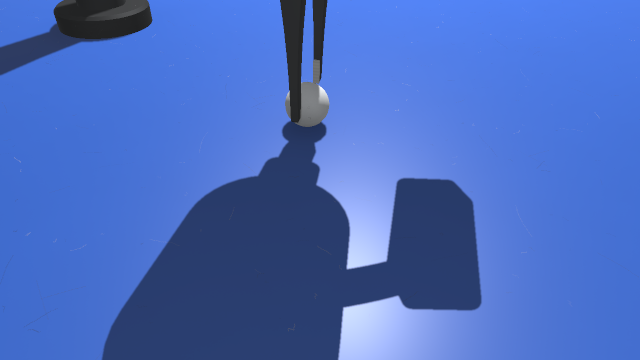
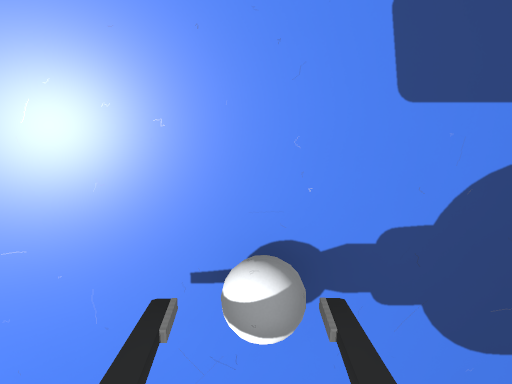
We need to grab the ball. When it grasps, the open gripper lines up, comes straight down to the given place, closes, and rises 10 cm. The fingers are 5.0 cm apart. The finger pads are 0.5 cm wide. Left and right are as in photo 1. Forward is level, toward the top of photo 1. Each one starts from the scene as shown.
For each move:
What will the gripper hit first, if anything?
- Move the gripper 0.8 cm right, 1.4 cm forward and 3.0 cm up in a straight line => Nothing
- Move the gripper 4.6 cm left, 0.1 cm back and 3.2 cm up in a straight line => Nothing
